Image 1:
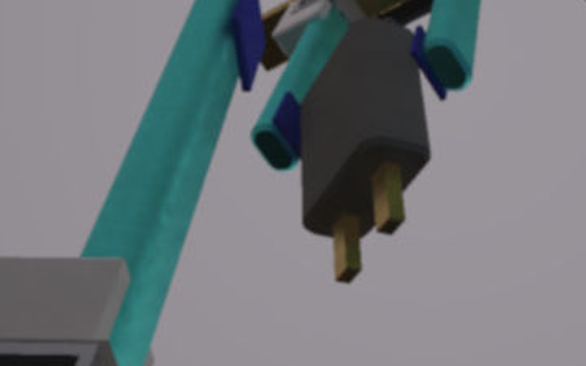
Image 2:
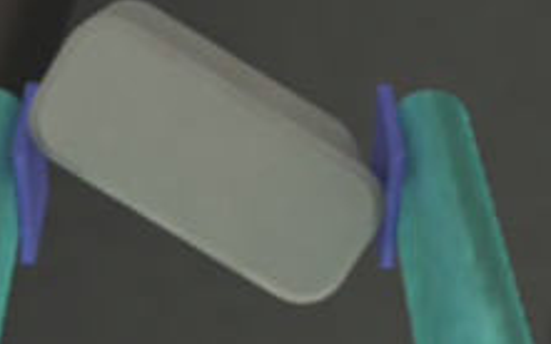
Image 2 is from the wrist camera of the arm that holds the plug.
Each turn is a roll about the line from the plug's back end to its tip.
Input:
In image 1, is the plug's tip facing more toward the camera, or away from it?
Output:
toward
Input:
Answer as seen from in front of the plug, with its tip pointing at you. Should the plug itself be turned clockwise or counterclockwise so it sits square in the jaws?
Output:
clockwise
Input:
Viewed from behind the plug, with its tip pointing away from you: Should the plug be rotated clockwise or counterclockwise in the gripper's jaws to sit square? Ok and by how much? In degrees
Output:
31.2° counterclockwise
